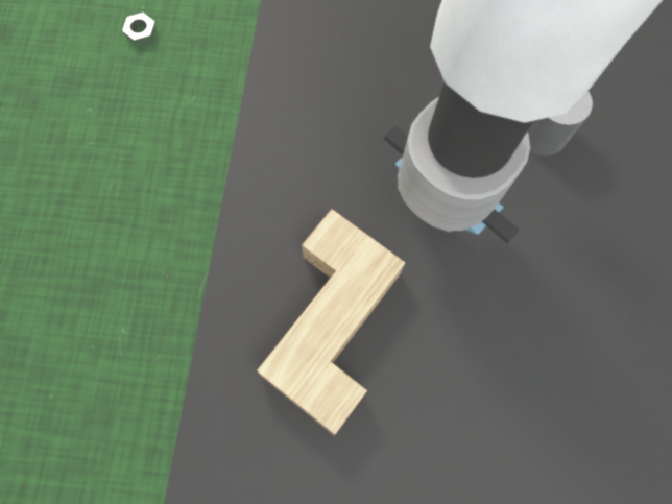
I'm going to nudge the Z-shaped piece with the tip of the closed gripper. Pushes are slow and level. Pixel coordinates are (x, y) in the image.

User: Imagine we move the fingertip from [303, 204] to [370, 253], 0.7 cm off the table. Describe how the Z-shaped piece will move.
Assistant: It slides, and turns clockwise by about 30° (seen from above).
